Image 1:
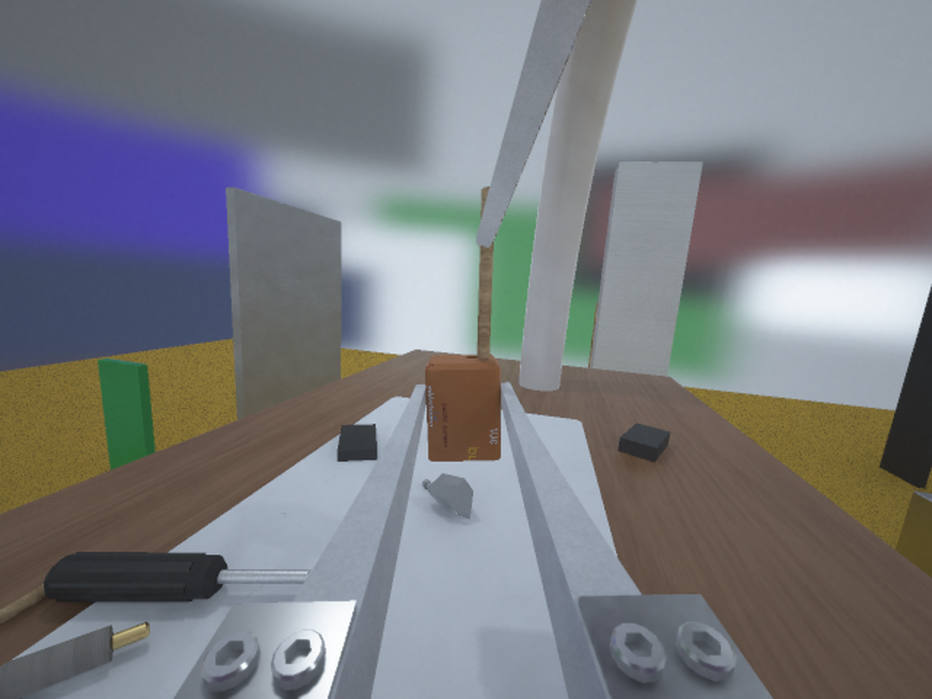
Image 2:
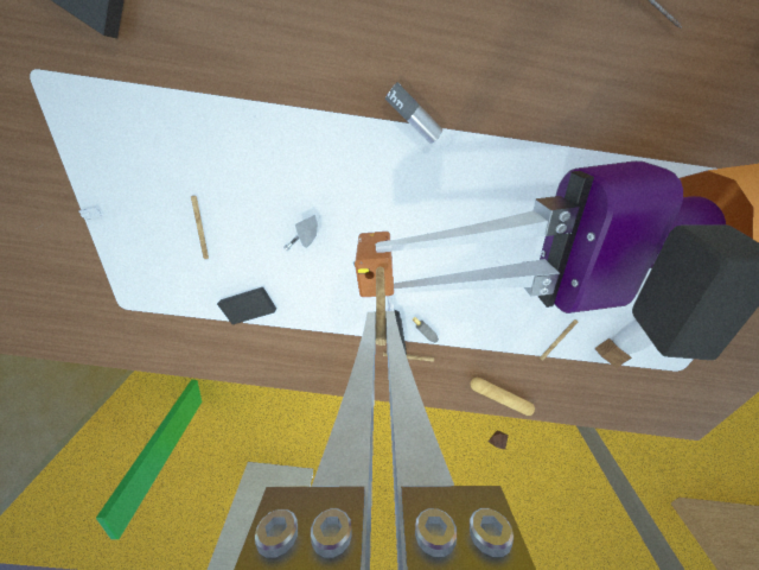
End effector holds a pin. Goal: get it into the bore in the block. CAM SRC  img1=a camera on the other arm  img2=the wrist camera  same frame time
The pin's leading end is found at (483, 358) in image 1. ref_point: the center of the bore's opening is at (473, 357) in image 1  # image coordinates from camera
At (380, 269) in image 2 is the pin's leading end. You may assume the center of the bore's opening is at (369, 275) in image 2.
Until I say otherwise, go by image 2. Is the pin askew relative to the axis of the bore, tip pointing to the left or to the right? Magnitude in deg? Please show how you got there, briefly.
Tip at (380, 269)
50 mm back along its center line: (380, 321)
If it were straight, that would be at (379, 324)
The difference has a component of 1.3 px to the right
At about 2.01 px/mm, that's 1.3 / 2.01 = 0.6 mm
Its back end leans asin(0.6 / 50) = 1° that way, so its tip points to the left
Final answer: left, 1°
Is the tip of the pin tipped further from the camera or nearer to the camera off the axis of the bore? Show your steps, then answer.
If it were straight, the pin would be seen about 33° from end-on
It's seen about 30° from end-on
Its back end leans 33 - 30 = 3° nearer to the camera, so its tip points further from the camera
Final answer: further
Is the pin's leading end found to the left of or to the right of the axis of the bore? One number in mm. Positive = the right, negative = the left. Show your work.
Tip at (380, 269), bore at (369, 275)
Gap along the axis ≈ 0.6 mm
Pushed straight in, it lands at (380, 269)
Its miss has a component of 10.3 px to the right
Scale that way ≈ 1.57 px/mm
Offset = 10.3 / 1.57 = 6.6 mm
Final answer: 6.6
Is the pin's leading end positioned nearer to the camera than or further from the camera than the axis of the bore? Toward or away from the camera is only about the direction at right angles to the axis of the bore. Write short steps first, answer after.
Image 2: tip at (380, 269), bore at (369, 275)
Image 1: tip at (483, 358), bore at (473, 357)
Let g be the gap along the axis, d the offset away from image 2's camera, and s the offset to the right in image 2
s ≈ 6.6 mm
In image 2 it looks -3.7 mm out along the axis: 0.56 g + 0.83 d - 0.02 s = -3.7
In image 1 it looks -0.7 mm out along the axis: 0.98 g + 0.02 d - 0.18 s = -0.7
Solving: g = 0.6 mm, d = -4.7 mm
Final answer: nearer
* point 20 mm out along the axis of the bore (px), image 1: (472, 309)
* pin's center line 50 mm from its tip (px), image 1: (487, 230)
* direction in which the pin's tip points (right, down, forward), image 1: [-0.02, 0.98, 0.20]
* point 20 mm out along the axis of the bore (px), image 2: (368, 294)
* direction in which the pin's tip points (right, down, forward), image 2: [0.00, -0.56, 0.83]
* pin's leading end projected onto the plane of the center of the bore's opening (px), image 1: (483, 360)
